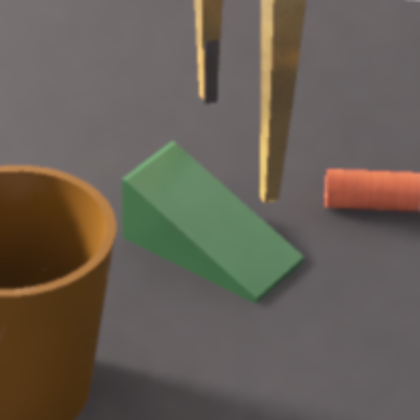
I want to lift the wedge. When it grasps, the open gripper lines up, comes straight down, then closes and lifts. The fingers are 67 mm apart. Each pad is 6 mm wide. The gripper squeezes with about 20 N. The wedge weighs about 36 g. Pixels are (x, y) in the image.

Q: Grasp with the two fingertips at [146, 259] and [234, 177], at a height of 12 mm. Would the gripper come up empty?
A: No
